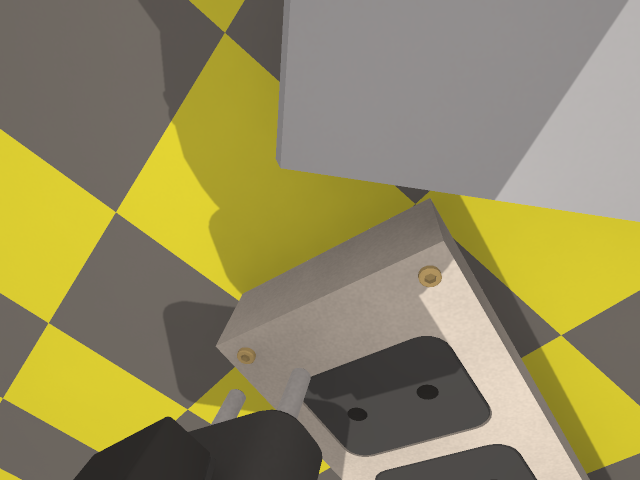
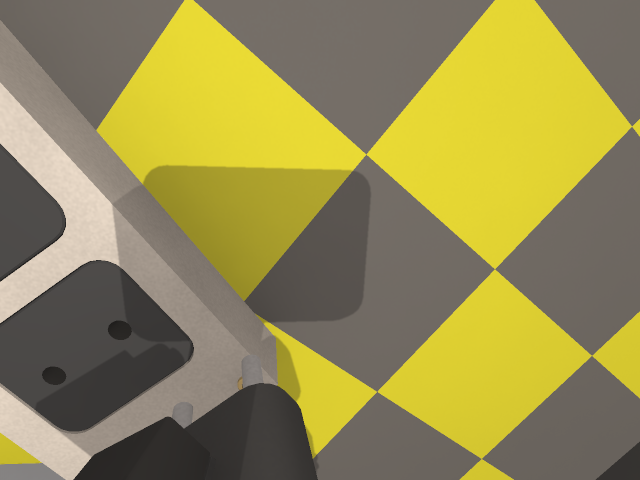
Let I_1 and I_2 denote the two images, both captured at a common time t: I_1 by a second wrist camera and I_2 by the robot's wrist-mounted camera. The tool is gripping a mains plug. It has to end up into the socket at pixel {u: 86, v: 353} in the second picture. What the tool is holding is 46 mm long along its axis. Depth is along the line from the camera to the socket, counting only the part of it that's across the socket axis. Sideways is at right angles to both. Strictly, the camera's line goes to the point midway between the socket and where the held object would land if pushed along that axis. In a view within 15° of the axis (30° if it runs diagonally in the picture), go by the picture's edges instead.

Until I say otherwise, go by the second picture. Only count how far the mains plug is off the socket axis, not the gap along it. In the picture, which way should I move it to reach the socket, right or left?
left
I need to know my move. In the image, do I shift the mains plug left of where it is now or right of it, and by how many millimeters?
Left of it, 29.1 mm
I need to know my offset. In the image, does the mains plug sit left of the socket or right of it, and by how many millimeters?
Right of it, 29.1 mm
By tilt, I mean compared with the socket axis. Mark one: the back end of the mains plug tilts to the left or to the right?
right
